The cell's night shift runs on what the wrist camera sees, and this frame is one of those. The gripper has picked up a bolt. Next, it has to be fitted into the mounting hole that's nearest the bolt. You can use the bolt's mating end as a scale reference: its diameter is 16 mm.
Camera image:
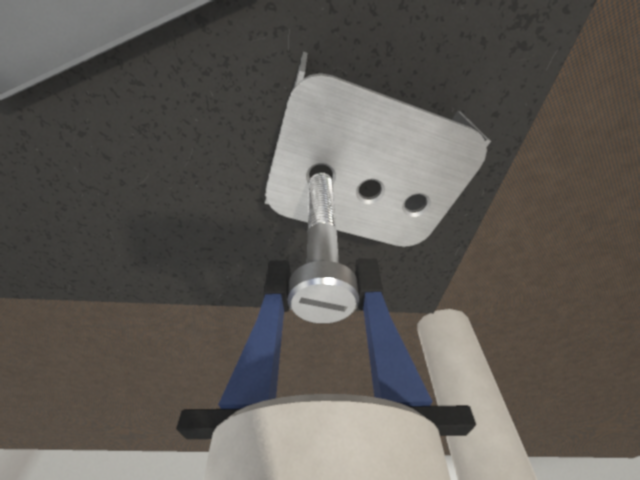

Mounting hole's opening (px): [321, 176]
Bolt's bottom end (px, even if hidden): [321, 183]
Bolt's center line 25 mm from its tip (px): [321, 204]
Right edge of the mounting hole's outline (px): [333, 176]
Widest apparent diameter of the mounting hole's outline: 25 px
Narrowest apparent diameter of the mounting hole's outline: 22 px
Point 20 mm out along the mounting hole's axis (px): [321, 192]
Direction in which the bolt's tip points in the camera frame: [-0.01, -0.66, 0.75]
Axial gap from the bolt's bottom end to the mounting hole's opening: 8.3 mm
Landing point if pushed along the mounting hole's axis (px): [320, 176]
